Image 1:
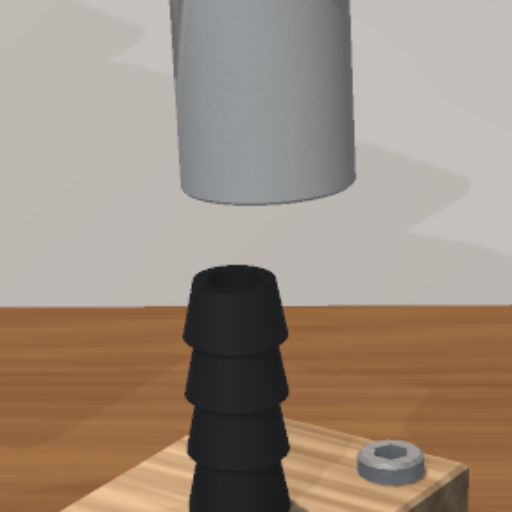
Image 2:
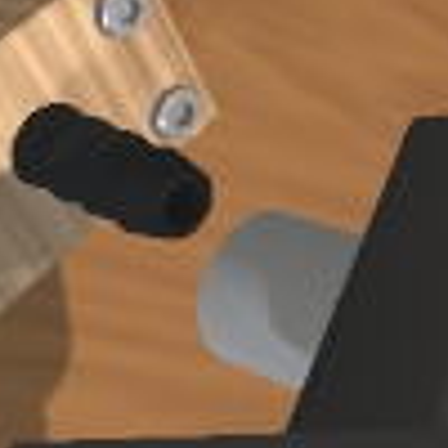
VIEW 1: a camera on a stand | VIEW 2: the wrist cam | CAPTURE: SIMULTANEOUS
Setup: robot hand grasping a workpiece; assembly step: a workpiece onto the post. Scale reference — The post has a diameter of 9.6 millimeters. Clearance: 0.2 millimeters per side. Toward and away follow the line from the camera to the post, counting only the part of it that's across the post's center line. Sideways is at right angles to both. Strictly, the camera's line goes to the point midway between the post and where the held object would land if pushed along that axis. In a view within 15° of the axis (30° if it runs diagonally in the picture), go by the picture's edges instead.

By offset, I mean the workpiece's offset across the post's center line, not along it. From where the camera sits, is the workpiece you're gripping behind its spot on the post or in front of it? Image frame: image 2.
Behind
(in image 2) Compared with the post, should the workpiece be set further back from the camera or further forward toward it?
Further forward
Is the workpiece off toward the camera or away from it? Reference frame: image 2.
away
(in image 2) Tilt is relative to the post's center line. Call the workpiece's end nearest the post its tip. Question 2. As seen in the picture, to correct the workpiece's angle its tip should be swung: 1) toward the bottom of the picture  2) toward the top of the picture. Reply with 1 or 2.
2
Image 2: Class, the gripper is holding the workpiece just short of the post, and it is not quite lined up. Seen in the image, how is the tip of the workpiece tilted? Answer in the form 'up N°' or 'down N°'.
down 4°
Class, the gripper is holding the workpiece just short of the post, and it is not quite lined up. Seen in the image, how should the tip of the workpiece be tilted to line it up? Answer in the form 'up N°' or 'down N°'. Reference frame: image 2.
up 4°
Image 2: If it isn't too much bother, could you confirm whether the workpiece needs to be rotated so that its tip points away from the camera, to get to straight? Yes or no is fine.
No
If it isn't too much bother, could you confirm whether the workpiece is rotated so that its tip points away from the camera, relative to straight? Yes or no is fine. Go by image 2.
Yes
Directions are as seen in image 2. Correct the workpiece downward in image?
No
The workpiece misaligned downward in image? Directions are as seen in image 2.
Yes
